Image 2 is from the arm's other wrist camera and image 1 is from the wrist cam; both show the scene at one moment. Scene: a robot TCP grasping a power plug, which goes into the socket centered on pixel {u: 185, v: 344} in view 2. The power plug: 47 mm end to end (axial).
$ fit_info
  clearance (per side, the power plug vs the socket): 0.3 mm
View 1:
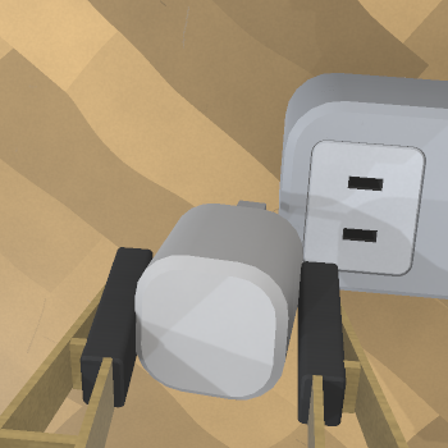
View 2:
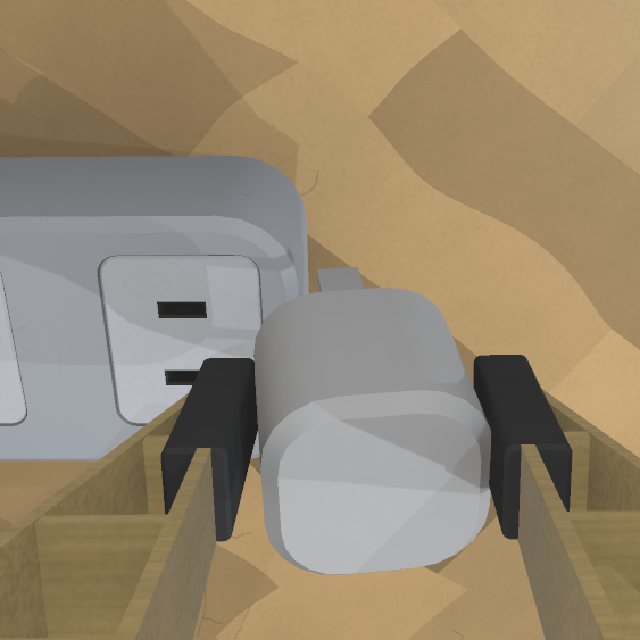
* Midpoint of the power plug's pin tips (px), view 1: (251, 229)
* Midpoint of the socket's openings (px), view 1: (362, 209)
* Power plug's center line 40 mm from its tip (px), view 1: (215, 315)
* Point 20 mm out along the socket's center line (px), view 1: (371, 248)
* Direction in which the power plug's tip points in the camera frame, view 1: [0.19, -0.22, 0.96]
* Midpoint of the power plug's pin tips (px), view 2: (338, 307)
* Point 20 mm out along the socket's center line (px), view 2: (164, 413)
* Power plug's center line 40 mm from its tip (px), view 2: (372, 462)
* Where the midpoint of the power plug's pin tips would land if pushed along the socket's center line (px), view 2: (338, 305)
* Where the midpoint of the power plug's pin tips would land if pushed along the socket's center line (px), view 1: (251, 228)
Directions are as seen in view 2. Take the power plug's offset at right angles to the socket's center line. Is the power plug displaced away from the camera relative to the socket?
No
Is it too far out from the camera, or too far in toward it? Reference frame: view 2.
Too far in toward the camera, 11.9 mm.
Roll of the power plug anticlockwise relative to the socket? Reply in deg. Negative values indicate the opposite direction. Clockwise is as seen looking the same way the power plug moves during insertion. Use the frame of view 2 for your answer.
1
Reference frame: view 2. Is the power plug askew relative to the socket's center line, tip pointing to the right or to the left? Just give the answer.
Left
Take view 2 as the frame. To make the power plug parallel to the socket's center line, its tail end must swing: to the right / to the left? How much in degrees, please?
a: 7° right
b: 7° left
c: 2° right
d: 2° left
b
